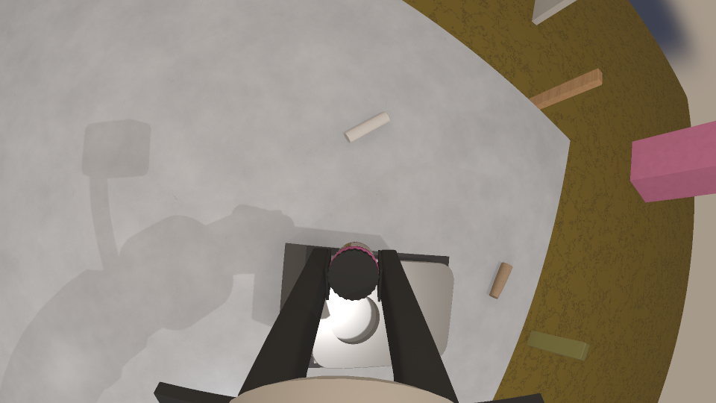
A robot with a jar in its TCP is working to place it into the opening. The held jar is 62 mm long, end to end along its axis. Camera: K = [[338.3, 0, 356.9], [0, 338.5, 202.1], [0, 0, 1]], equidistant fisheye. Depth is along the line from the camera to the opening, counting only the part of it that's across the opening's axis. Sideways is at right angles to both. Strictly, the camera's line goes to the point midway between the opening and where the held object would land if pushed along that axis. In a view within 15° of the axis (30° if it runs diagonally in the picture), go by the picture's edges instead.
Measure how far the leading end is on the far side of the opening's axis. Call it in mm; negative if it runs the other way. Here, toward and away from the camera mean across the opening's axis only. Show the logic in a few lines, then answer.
Leading end at [355, 261], opening at [355, 319]
Gap along the axis ≈ 4.8 mm
Pushed straight in, it lands at [352, 260]
Its miss has a component of 26.3 px towards the camera
Scale that way ≈ 1.43 px/mm
Offset = 26.3 / 1.43 = 18.4 mm
Answer: -18.4
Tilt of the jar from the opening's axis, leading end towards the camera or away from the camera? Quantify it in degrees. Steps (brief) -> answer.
Leading end at [355, 261]
50 mm back along its center line: [353, 272]
If it were straight, that would be at [389, 267]
The difference has a component of 28.3 px towards the camera
At about 1.88 px/mm, that's 28.3 / 1.88 = 15.1 mm
Its tail end leans asin(15.1 / 50) = 18° that way, so its leading end points away from the camera
Answer: away, 18 degrees
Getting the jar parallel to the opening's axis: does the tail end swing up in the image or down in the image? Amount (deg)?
up, 11 degrees
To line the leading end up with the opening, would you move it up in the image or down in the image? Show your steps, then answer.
Leading end at [355, 261], opening at [355, 319]
Gap along the axis ≈ 4.8 mm
Pushed straight in, it lands at [352, 260]
Its miss has a component of 53.2 px up in the image
Scale that way ≈ 1.53 px/mm
Offset = 53.2 / 1.53 = 34.8 mm
Answer: down
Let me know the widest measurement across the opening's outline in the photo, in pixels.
52 px
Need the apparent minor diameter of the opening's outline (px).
48 px
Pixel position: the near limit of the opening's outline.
[332, 310]
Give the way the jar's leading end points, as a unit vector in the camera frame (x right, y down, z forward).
[0.01, 0.06, 1.00]
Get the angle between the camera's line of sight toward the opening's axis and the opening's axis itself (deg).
24 degrees
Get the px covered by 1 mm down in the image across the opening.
1.5
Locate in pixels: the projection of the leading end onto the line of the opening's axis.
[358, 321]
